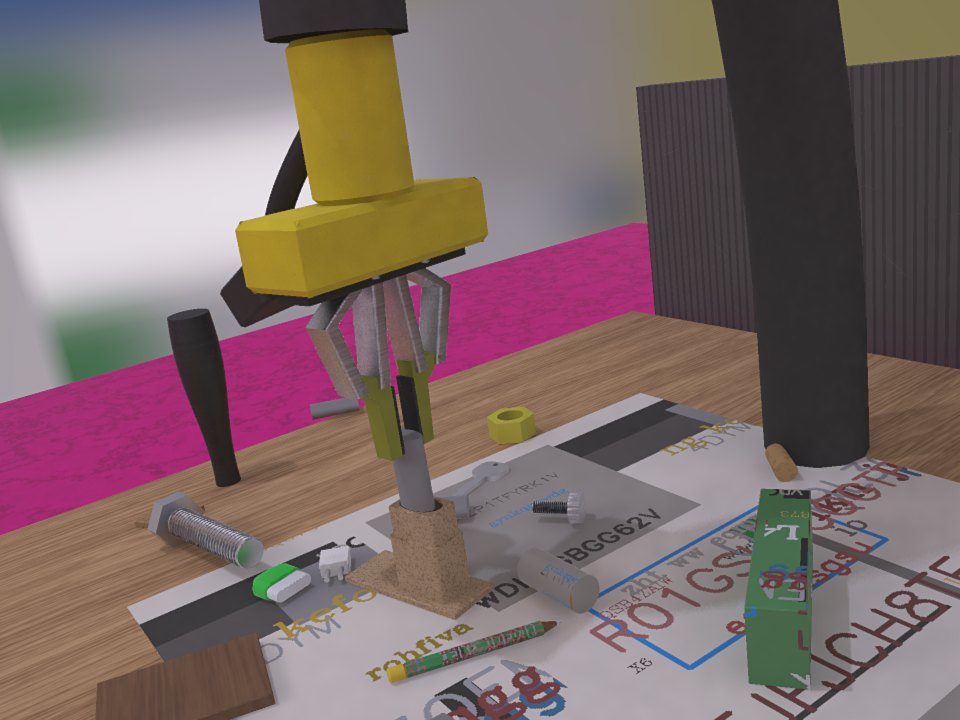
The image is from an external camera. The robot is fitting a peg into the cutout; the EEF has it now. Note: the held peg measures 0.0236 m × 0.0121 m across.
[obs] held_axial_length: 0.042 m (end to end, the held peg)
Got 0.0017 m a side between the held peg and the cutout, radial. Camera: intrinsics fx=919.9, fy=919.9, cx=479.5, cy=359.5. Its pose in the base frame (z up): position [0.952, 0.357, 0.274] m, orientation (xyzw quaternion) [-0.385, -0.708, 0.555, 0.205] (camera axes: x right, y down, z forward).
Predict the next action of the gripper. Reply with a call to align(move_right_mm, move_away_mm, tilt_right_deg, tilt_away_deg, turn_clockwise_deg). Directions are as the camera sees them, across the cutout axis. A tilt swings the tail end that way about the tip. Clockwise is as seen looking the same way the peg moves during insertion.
align(1.7, 1.4, 1, 1, -2)
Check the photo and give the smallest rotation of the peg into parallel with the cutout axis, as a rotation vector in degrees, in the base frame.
[0, -1, 0]
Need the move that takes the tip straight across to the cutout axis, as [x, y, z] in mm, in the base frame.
[-2.2, 0.2, 0.0]
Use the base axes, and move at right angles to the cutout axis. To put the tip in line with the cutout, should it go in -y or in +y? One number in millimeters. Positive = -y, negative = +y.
0
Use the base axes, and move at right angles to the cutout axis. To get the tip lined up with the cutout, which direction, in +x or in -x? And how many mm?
2 mm -x
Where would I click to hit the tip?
(417, 505)
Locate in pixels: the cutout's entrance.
(420, 503)
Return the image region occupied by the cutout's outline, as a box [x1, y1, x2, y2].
[400, 496, 441, 511]
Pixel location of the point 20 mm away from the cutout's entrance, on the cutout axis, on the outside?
(415, 470)
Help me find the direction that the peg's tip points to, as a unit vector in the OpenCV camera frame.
[0.15, 0.94, 0.32]
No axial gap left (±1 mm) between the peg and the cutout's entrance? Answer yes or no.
yes
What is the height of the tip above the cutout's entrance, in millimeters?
0
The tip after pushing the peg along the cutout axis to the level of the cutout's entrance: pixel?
(417, 505)
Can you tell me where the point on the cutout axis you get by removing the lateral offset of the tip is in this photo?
(420, 503)
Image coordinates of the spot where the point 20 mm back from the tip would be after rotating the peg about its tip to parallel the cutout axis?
(411, 471)
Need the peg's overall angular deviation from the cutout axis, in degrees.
1
